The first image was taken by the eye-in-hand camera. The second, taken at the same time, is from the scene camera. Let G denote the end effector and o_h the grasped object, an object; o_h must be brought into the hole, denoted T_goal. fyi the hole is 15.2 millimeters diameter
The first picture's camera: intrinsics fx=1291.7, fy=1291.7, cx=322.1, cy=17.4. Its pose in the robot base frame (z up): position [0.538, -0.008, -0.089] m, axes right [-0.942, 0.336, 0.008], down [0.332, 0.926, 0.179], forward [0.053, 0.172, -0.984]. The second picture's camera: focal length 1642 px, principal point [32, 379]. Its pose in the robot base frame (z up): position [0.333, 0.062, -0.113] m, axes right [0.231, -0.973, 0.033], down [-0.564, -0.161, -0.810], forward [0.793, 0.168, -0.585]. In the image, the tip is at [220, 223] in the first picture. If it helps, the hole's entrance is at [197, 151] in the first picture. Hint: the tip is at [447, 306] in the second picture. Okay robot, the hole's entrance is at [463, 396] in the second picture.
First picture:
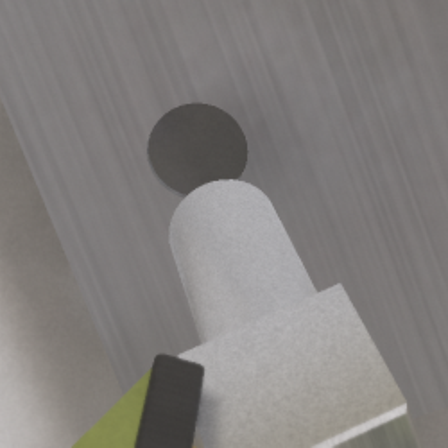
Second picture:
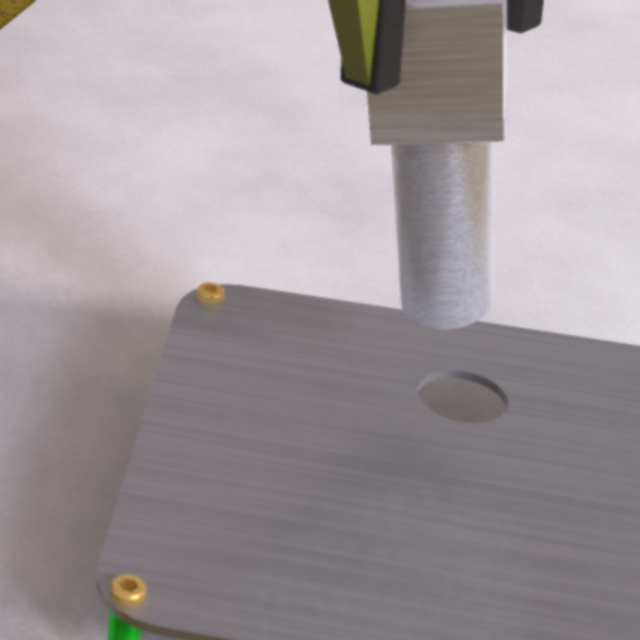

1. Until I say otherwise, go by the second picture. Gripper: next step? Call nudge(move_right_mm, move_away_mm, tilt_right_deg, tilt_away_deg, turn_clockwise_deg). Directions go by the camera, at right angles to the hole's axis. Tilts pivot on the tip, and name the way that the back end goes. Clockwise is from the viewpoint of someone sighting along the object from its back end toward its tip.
nudge(5.7, 3.5, 10, 12, 0)
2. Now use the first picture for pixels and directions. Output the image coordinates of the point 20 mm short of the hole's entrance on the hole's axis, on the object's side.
[184, 193]
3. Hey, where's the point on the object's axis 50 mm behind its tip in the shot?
[309, 437]
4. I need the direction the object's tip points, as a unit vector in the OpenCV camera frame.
[-0.25, -0.29, 0.92]
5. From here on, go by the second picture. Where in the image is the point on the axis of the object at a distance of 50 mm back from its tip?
[437, 51]
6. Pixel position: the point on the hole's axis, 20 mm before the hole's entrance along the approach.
[485, 298]
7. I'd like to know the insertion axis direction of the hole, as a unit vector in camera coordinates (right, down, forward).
[-0.03, 0.81, 0.59]
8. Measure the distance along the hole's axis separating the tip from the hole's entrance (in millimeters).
19.2 mm
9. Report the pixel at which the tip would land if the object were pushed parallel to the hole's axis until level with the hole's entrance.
[427, 400]
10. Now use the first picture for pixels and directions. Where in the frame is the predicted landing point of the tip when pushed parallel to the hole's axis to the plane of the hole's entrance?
[229, 181]
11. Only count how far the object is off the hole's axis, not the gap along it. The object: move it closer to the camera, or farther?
Closer
